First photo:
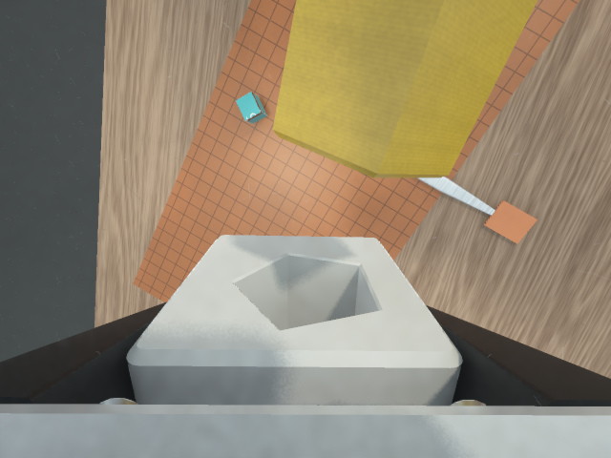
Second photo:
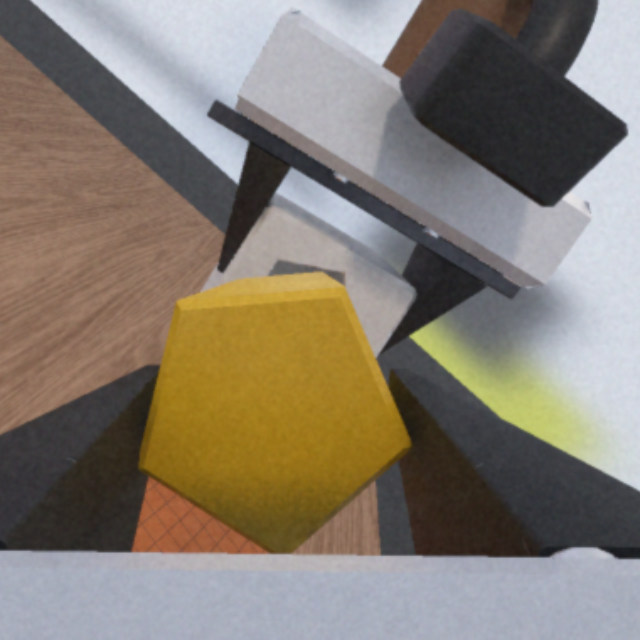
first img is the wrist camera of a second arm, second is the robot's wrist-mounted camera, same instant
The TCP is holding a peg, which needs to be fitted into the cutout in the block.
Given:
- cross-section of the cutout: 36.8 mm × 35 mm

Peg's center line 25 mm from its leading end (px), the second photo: [282, 348]

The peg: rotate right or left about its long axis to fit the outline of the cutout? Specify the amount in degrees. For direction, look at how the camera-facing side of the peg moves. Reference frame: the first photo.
18° left

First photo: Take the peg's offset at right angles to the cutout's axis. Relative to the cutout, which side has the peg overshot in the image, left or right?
Right

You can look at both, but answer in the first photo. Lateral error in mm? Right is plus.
10 mm

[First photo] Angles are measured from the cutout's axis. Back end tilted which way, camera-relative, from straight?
Toward the camera.

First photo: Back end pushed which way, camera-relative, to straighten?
Away from the camera.
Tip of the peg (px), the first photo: [357, 151]
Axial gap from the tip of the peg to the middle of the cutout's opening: 33 mm
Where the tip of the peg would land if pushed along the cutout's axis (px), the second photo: [278, 292]
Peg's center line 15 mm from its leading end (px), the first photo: [382, 75]
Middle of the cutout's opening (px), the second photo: [300, 310]
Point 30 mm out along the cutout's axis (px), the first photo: [311, 164]
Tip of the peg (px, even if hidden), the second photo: [285, 331]
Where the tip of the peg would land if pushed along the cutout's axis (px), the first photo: [346, 286]
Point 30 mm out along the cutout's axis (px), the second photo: [310, 348]
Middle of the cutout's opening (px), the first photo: [308, 282]

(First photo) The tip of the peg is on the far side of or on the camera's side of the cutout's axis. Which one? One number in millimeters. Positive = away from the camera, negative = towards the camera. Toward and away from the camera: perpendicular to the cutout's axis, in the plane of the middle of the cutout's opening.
-1

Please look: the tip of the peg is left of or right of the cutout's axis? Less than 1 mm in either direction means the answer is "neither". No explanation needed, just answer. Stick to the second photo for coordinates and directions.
Left

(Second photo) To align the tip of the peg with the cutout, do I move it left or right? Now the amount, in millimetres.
6 mm right
